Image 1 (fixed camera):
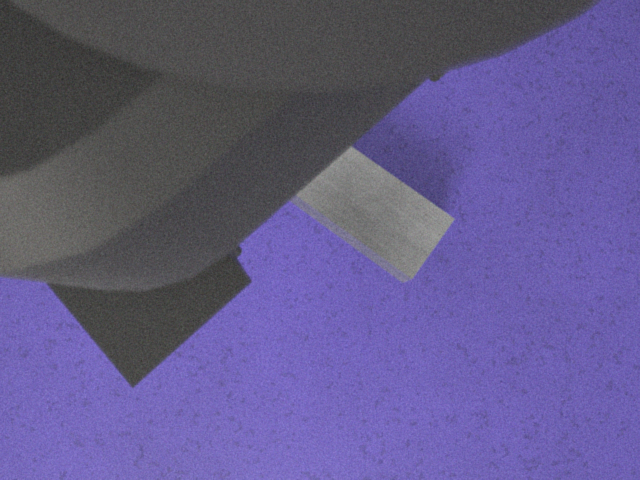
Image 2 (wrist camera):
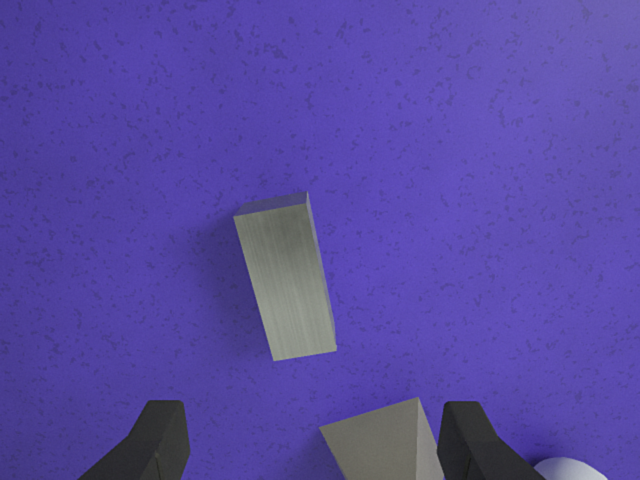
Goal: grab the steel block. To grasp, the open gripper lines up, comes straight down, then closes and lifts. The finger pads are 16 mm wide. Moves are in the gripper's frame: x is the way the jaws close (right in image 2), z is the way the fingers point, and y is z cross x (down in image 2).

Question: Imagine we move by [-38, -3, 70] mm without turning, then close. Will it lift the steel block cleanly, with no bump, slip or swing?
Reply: No.

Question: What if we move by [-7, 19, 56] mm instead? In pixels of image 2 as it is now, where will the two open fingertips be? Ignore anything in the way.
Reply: [221, 352] and [376, 353]

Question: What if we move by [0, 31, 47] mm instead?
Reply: [234, 390] and [394, 391]
